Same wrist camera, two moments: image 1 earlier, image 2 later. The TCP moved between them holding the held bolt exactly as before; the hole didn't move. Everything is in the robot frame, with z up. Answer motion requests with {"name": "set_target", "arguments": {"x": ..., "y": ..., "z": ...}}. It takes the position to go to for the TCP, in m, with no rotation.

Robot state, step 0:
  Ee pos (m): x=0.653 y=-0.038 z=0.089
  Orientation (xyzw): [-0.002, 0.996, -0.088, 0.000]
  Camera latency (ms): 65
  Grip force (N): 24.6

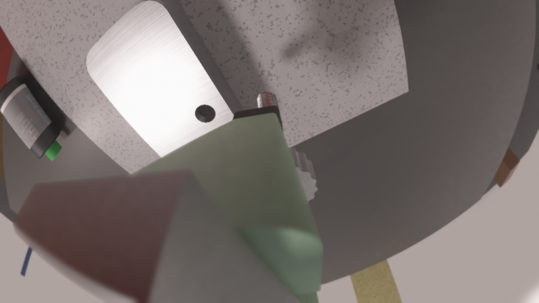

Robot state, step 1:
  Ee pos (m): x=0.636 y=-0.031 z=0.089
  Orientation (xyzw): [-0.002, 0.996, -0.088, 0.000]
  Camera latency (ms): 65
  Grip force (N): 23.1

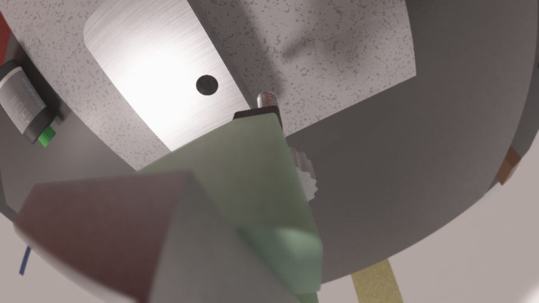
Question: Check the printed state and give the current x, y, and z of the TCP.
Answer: x=0.636 y=-0.031 z=0.089
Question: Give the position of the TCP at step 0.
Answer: x=0.653 y=-0.038 z=0.089
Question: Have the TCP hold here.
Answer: {"name": "set_target", "arguments": {"x": 0.636, "y": -0.031, "z": 0.089}}
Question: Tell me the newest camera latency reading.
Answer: 65 ms
